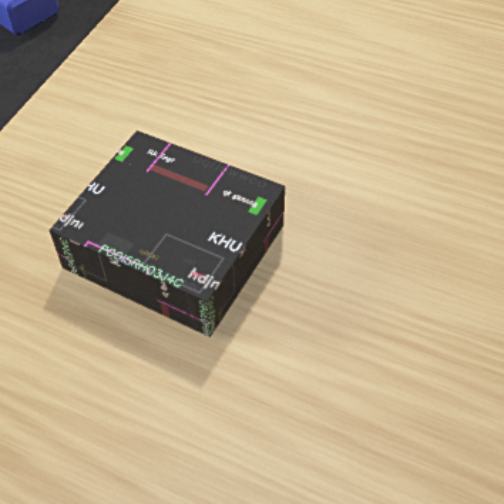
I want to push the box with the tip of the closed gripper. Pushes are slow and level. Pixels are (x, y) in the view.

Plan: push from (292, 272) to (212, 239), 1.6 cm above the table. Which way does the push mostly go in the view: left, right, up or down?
left

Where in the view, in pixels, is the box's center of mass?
(171, 227)

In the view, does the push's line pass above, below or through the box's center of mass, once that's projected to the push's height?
Through it

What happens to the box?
It slides along with almost no turn.
